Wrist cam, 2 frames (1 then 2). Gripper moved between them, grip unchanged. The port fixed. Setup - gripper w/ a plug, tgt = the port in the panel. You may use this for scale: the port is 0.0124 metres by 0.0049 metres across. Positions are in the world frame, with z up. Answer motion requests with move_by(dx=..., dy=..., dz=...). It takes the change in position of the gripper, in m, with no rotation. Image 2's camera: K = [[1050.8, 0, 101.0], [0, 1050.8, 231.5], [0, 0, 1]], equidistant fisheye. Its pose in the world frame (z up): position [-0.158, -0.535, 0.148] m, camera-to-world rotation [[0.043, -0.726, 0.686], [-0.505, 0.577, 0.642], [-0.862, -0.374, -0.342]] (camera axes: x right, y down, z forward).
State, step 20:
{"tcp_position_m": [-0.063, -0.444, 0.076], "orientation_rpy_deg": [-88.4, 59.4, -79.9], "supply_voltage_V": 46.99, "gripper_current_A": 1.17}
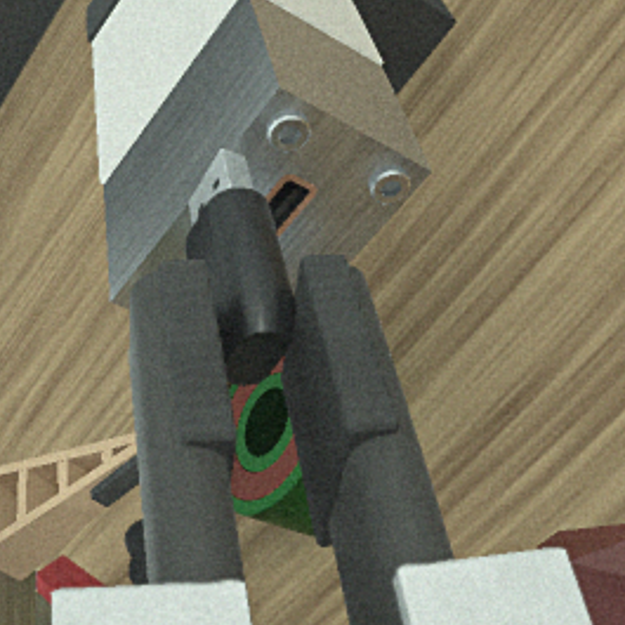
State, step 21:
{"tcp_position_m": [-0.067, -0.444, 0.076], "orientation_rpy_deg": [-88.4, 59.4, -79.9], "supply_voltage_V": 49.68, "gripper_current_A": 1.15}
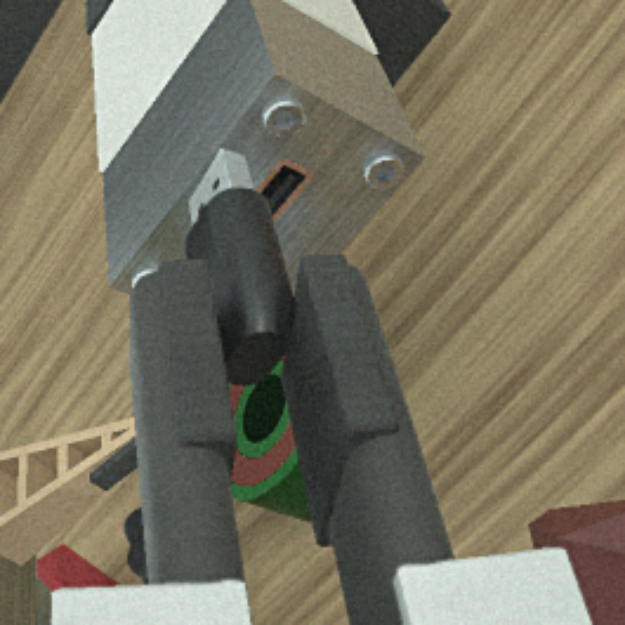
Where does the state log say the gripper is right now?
[-0.067, -0.444, 0.076]
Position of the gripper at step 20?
[-0.063, -0.444, 0.076]
